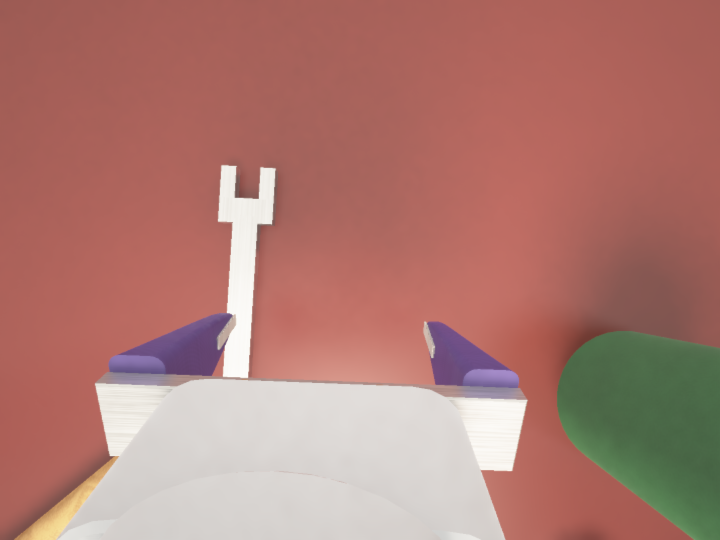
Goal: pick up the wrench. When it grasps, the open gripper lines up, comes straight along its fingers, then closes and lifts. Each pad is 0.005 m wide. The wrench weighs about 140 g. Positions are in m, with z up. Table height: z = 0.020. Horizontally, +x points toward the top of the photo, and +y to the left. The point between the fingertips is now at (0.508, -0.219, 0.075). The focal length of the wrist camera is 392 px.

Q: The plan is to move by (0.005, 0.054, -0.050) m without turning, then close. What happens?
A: It's held firmly, and lifts cleanly.
